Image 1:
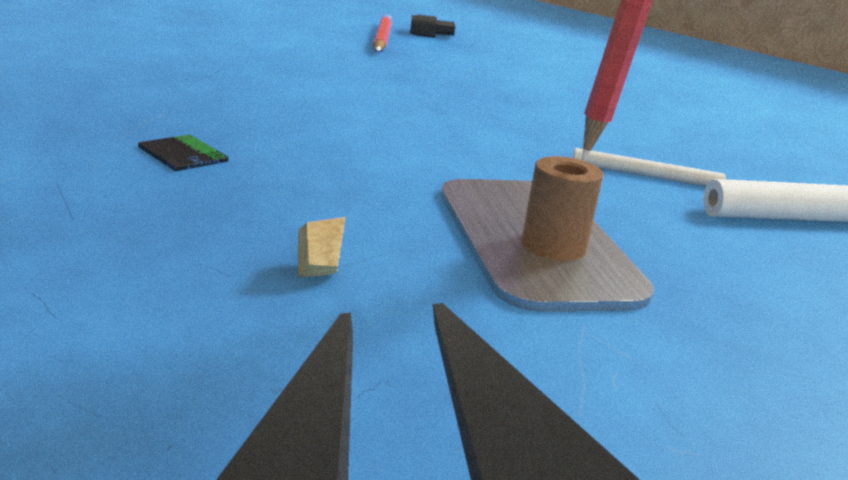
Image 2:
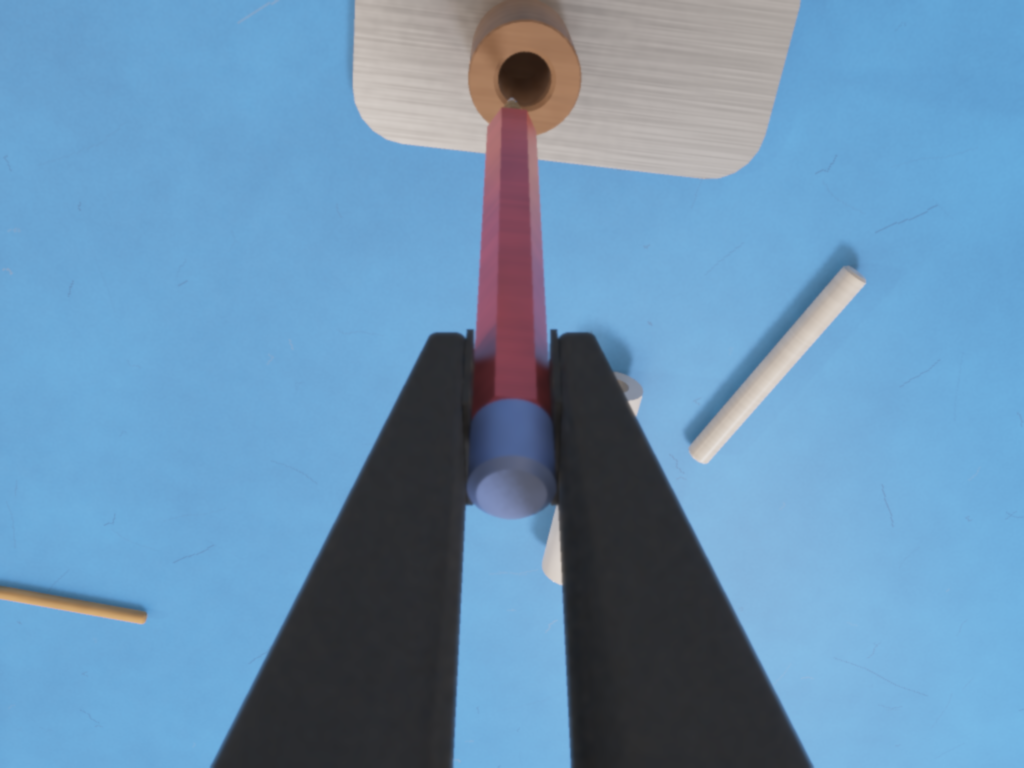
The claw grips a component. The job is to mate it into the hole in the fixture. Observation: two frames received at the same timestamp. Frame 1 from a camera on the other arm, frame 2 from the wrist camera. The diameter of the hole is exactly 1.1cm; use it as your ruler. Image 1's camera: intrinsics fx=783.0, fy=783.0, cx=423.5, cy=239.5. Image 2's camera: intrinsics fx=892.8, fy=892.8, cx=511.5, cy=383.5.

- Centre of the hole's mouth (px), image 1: [569, 167]
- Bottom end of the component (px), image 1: [583, 159]
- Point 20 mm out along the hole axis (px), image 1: [581, 110]
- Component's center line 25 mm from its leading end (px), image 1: [607, 87]
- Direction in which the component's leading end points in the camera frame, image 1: [-0.23, 0.89, 0.40]
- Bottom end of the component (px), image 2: [511, 100]
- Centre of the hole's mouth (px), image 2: [524, 80]
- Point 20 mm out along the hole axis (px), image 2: [527, 104]
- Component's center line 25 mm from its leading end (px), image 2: [511, 151]
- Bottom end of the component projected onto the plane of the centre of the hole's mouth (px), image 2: [511, 95]
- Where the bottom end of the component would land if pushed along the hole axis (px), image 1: [581, 170]
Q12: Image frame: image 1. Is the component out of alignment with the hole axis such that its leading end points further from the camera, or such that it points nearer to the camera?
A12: Nearer
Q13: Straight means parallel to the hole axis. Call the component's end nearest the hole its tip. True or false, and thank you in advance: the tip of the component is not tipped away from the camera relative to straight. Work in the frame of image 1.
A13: True
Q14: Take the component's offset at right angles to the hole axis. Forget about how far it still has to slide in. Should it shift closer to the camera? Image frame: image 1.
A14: No
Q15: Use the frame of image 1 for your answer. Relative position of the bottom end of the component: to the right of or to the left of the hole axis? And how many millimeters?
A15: 4 mm right
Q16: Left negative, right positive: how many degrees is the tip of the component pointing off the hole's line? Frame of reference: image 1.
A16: -6°
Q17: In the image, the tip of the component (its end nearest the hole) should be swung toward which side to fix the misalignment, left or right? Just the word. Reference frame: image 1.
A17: right
